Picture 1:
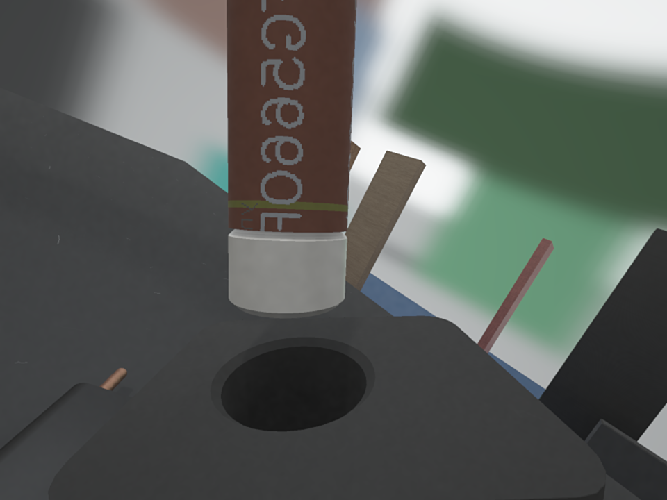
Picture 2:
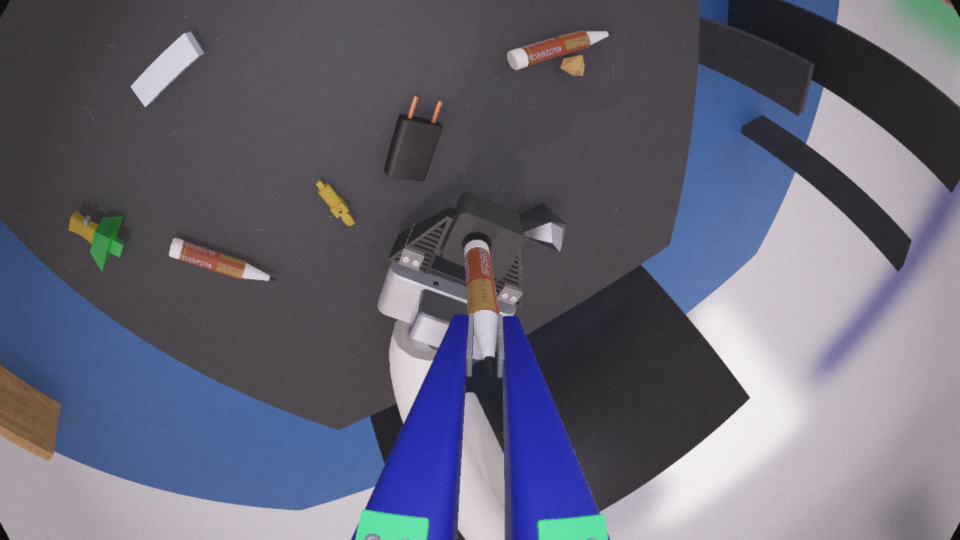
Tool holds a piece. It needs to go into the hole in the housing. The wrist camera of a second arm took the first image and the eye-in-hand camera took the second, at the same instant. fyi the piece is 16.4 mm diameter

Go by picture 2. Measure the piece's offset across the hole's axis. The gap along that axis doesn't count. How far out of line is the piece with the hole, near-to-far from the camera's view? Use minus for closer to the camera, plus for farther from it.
-2.3 mm

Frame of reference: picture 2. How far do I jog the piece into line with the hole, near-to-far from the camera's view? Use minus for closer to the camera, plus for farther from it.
+2.3 mm

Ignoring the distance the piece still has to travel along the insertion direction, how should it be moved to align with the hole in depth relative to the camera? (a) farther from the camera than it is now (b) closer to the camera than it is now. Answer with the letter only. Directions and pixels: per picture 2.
a

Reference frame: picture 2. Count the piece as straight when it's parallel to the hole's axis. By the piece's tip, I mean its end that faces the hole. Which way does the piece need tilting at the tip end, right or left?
Right

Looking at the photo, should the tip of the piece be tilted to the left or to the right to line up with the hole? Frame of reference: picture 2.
To the right.

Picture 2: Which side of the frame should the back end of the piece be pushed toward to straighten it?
Left
